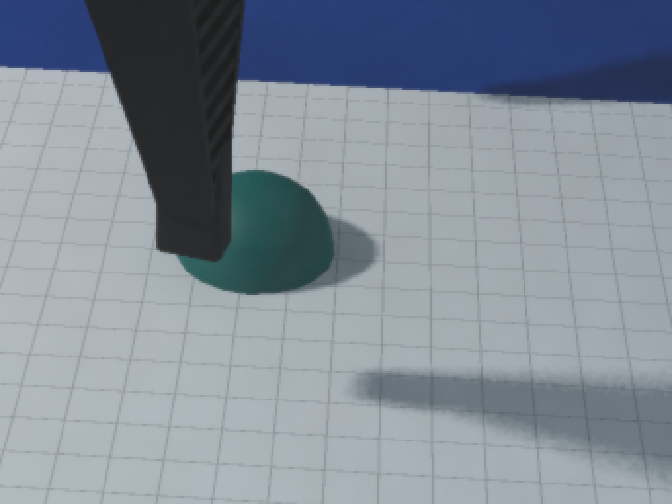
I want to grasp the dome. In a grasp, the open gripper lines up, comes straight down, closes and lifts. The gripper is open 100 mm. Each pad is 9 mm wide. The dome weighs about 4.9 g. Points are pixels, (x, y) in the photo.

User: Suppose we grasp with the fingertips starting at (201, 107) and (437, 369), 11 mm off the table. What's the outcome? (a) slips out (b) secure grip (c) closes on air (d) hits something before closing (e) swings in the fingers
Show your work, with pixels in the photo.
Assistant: Way in: clear.
The fingers overlap it by 5 mm from their tips.
They meet a corner or a slope.
That's too steep for friction to hold.
Answer: a
